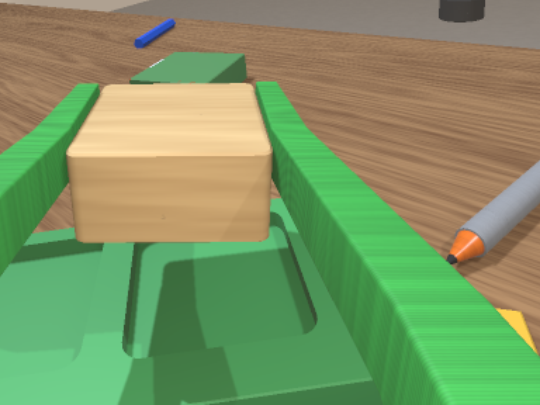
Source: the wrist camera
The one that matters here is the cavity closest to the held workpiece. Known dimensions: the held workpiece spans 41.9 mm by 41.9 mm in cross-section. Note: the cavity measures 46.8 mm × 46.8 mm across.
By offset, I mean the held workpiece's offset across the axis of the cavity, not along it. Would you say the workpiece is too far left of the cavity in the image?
Yes
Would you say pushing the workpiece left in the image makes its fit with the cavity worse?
Yes
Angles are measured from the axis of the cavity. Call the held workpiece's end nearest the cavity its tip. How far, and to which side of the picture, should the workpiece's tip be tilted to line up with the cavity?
7° to the right
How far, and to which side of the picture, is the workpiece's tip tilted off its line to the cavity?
7° to the left
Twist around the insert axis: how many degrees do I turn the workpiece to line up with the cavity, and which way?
3°, counterclockwise
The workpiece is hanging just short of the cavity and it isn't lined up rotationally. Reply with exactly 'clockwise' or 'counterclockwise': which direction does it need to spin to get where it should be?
counterclockwise
